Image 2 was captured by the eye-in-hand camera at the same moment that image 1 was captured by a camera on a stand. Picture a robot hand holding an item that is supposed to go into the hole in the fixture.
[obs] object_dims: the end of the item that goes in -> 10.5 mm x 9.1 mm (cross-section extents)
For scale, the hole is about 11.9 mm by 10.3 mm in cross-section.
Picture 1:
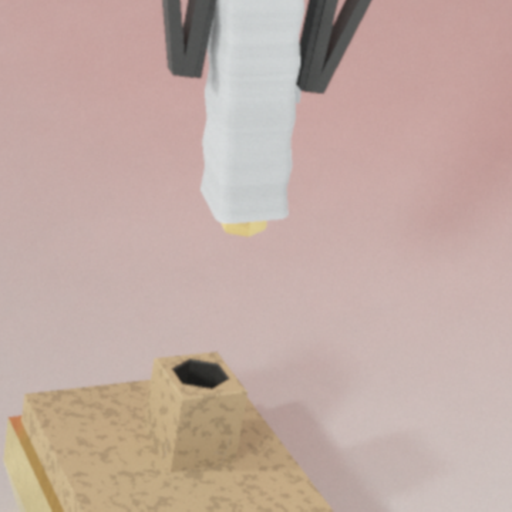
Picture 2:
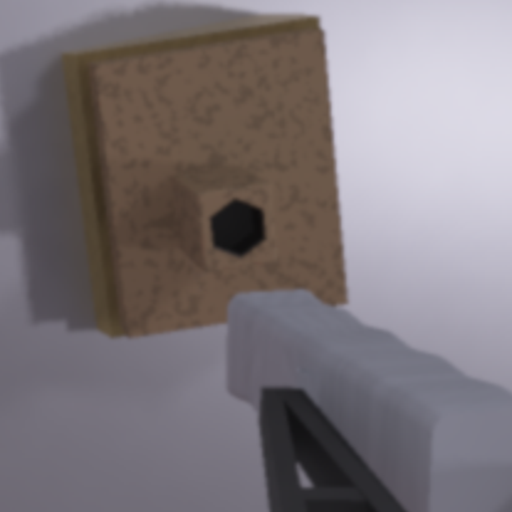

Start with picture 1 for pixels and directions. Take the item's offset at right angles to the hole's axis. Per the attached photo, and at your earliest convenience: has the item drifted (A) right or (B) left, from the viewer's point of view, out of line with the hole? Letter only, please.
A

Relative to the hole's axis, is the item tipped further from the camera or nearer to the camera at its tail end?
nearer

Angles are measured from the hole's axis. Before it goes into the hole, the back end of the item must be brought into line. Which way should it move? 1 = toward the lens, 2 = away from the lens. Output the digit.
2

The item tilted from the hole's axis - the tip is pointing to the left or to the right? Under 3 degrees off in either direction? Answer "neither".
right

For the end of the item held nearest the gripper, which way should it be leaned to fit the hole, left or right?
right

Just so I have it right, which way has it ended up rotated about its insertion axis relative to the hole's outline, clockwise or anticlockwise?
Clockwise

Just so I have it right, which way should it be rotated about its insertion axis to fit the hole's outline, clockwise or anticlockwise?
Anticlockwise

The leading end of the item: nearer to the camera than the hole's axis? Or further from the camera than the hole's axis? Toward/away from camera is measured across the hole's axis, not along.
further
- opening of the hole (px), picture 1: [200, 373]
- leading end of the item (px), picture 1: [242, 225]
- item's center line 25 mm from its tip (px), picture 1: [248, 120]
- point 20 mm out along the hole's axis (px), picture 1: [214, 291]
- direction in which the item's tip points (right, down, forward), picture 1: [-0.10, 0.89, 0.44]
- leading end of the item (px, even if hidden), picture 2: [253, 333]
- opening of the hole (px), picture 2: [238, 228]
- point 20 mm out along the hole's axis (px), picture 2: [276, 256]
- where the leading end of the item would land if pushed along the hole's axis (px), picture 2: [199, 279]
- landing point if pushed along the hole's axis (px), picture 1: [221, 347]

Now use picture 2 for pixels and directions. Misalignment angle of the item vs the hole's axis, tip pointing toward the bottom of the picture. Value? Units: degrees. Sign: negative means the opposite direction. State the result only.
+3
